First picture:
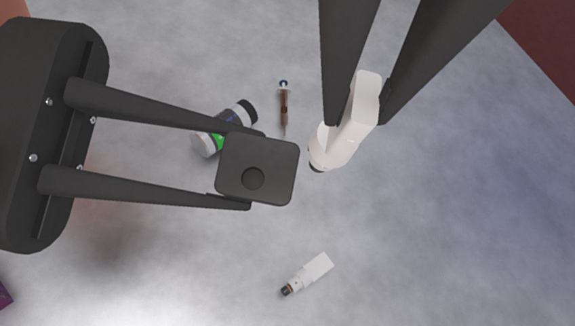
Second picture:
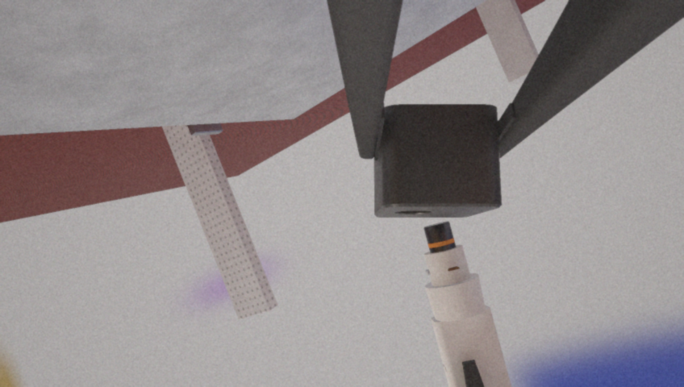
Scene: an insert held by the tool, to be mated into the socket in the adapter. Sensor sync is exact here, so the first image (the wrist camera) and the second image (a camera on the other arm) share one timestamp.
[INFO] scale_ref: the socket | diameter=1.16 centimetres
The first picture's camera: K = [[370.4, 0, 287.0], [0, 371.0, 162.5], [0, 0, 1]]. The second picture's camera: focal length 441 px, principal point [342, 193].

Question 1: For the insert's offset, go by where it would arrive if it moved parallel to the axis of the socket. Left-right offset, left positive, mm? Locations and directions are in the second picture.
-7.6 mm

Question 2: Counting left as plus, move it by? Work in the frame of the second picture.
7.6 mm

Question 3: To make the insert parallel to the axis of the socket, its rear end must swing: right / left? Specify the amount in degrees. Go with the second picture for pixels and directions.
Left, 13 degrees

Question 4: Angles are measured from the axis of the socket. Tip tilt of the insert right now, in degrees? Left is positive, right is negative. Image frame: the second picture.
+13°

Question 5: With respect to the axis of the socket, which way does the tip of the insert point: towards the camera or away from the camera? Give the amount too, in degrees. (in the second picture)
Towards, 6 degrees

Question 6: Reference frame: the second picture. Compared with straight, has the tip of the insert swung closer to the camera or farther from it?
closer

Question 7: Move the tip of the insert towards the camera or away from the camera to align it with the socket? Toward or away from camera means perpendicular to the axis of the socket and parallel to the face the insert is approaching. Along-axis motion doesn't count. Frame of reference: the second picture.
Towards

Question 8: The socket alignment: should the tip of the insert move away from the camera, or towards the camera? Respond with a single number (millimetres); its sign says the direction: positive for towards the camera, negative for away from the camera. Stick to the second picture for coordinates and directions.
33.6
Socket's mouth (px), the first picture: [252, 178]
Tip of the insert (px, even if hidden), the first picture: [318, 164]
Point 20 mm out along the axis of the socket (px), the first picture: [251, 174]
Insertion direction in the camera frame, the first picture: [-0.07, 0.13, 0.99]
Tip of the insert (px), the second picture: [436, 224]
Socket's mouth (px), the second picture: [413, 212]
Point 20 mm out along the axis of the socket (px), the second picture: [415, 276]
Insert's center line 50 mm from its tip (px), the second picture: [470, 352]
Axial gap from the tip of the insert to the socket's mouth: 1.6 mm
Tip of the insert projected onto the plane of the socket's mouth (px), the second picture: [436, 220]
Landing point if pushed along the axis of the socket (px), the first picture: [317, 164]

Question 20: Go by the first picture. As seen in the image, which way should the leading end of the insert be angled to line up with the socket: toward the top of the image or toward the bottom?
top

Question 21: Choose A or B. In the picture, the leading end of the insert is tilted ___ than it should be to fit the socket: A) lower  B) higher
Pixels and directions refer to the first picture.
A
